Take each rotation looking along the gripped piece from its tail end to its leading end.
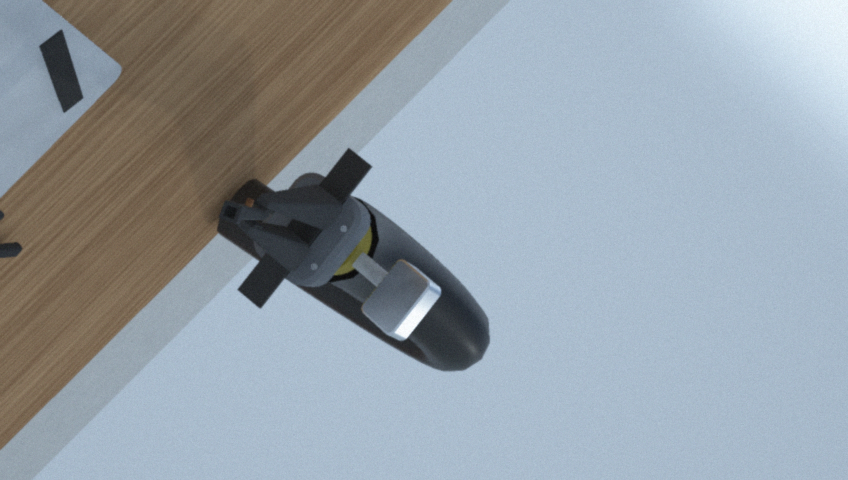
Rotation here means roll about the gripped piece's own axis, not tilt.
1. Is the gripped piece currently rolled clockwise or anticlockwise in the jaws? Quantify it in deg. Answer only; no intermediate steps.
17° clockwise

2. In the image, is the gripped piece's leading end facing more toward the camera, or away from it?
Toward
